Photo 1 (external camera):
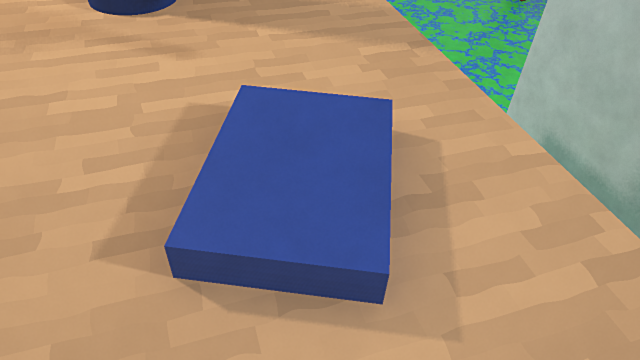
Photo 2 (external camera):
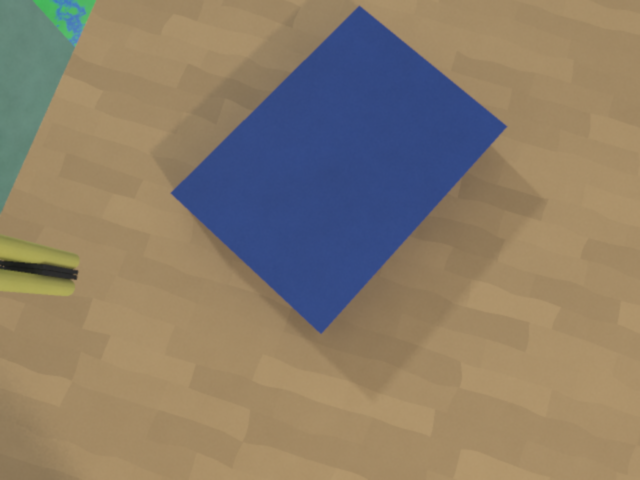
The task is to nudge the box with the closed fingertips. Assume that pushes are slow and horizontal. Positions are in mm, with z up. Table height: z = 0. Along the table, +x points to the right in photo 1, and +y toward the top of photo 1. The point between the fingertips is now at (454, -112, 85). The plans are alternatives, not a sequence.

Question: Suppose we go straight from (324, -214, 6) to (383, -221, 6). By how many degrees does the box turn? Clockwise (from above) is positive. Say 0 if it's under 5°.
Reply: 0

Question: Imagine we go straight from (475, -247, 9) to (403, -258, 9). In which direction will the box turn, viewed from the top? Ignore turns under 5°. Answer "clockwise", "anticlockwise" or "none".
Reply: clockwise

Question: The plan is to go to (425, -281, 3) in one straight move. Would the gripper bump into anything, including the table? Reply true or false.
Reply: true

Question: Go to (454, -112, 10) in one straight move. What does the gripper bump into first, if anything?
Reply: Nothing

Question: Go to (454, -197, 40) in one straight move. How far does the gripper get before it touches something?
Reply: All the way

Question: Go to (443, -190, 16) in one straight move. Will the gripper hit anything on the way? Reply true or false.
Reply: true
